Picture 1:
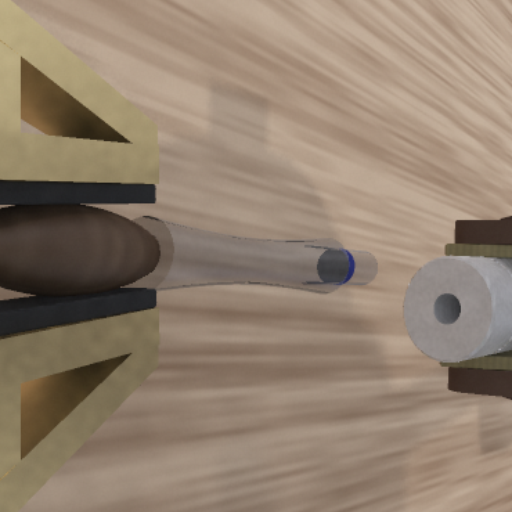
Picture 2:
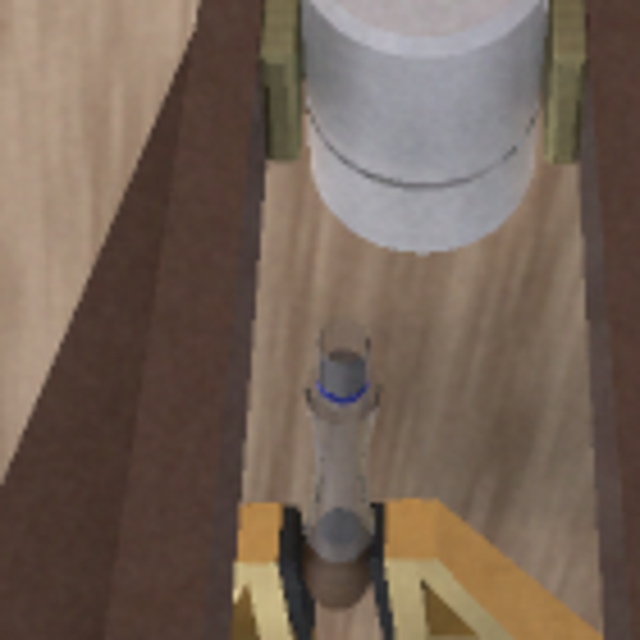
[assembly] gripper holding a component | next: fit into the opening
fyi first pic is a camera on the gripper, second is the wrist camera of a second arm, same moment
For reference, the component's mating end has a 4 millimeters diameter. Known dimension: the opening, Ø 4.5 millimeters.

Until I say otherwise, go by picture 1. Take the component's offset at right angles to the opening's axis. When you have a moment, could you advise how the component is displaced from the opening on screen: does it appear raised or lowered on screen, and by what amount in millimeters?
Raised, 5.6 mm
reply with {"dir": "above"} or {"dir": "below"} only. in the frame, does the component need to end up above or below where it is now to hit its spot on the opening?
{"dir": "below"}
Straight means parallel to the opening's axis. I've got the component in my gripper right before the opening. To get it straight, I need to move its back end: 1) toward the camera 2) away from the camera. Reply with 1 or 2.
2
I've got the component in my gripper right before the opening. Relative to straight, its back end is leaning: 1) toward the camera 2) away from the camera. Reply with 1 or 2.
1
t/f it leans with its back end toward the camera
true
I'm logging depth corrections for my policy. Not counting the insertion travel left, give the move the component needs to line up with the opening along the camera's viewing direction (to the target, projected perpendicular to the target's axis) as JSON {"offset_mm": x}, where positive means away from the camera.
{"offset_mm": 2.7}
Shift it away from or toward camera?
Away
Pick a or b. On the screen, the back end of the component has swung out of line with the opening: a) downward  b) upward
b
